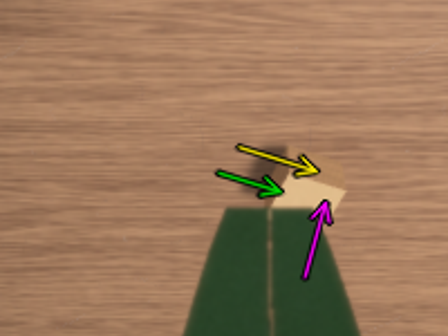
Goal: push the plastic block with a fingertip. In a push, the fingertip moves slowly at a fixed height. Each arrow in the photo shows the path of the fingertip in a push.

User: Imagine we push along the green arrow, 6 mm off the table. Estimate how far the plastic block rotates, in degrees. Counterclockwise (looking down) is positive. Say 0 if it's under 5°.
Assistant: 23
